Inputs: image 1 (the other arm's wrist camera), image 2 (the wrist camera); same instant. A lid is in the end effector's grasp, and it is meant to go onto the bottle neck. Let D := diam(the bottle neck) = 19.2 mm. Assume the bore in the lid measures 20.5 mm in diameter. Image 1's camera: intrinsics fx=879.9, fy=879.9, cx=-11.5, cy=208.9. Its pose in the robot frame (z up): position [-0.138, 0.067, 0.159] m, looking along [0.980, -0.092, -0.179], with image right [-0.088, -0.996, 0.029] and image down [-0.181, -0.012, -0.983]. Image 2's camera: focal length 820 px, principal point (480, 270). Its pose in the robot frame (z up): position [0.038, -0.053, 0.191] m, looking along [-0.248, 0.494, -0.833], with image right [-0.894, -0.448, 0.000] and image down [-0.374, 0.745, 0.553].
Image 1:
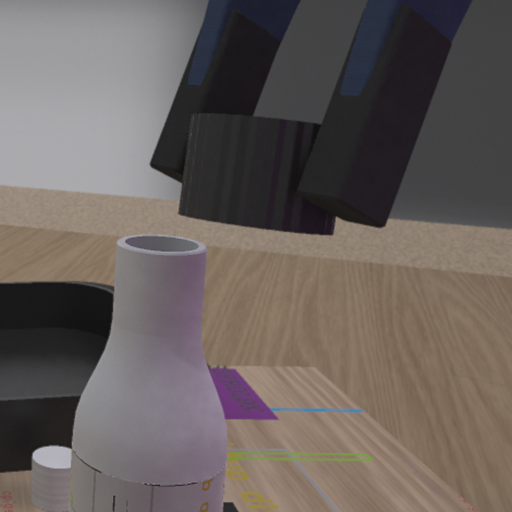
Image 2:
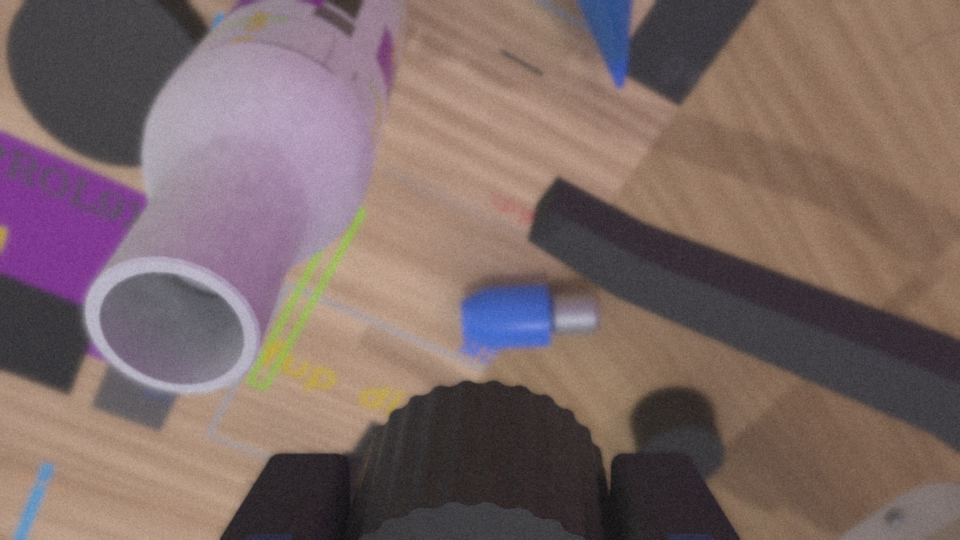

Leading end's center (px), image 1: (253, 224)
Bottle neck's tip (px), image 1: (161, 243)
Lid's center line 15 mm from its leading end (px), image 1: (265, 138)
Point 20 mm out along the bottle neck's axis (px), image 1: (167, 151)
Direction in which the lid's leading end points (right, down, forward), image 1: [-0.12, 0.99, 0.07]
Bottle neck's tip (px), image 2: (172, 331)
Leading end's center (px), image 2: (484, 481)
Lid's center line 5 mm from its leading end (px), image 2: (482, 514)
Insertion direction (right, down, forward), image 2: [0.00, -0.55, 0.83]
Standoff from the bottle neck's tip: 11.6 mm
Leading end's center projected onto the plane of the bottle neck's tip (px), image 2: (483, 406)
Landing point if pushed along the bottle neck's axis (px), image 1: (248, 288)
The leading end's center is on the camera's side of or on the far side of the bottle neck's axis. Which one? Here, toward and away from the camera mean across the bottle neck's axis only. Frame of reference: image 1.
Camera's side
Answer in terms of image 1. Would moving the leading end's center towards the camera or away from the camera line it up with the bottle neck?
Away
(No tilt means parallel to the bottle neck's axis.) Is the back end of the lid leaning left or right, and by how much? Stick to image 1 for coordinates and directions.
Right, 3.5°
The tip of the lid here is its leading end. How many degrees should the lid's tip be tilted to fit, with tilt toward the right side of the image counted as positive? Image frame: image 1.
3.5°
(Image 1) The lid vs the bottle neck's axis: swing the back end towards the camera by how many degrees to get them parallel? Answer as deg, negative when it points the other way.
7.3
